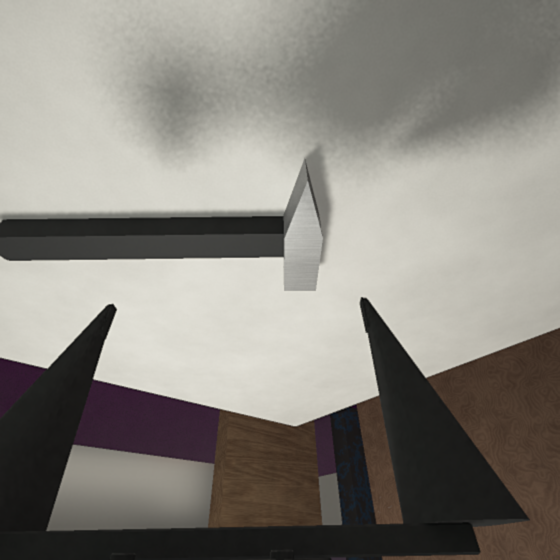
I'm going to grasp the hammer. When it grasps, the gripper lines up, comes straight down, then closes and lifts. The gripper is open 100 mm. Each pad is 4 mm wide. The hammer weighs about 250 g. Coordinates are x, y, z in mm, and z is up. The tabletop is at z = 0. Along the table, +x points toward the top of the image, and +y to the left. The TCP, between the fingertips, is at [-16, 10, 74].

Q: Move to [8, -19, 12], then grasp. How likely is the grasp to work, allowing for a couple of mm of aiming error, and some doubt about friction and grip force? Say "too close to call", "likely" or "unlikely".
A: too close to call

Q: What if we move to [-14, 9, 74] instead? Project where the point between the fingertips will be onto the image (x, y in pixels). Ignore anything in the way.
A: [237, 299]

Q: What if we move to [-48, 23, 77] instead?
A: [215, 346]

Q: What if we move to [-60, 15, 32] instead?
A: [241, 289]

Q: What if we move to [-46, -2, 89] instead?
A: [267, 367]

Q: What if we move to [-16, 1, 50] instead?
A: [259, 260]

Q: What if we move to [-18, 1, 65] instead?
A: [258, 287]

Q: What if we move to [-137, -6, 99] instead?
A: [277, 445]

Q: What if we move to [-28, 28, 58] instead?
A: [203, 290]
